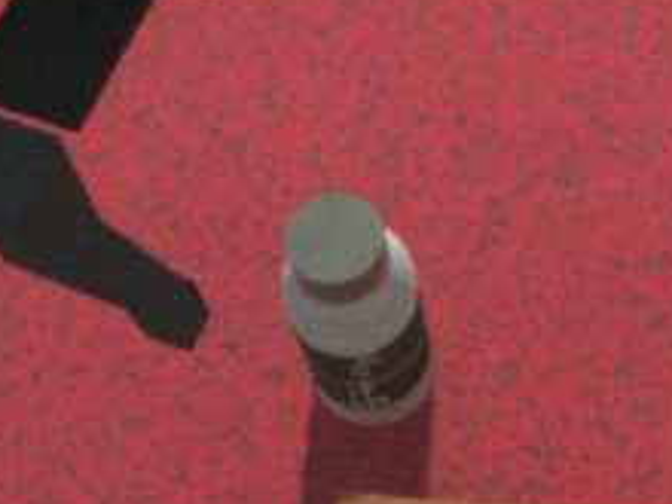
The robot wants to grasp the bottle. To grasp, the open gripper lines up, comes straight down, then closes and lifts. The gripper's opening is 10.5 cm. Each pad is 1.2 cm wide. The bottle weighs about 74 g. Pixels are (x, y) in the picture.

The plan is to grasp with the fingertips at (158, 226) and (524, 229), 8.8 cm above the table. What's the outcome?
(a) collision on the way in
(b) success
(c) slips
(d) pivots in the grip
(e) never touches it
b
